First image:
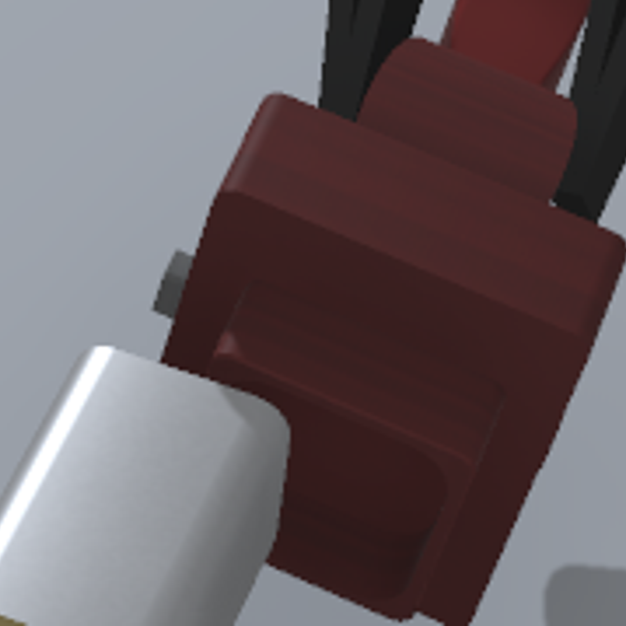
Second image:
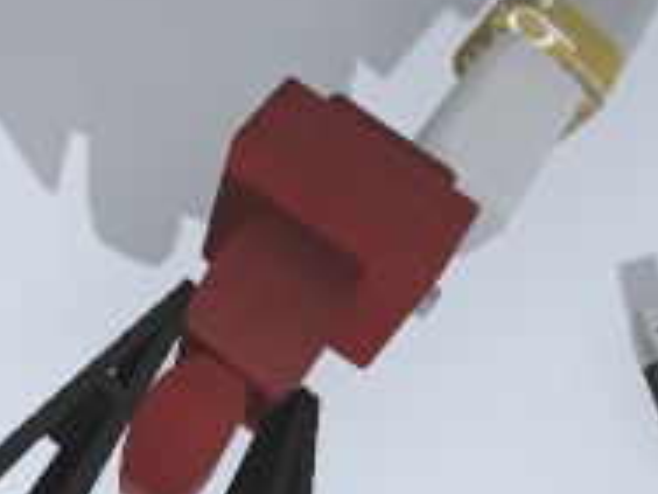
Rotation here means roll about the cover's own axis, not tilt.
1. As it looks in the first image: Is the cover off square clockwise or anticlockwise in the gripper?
Clockwise
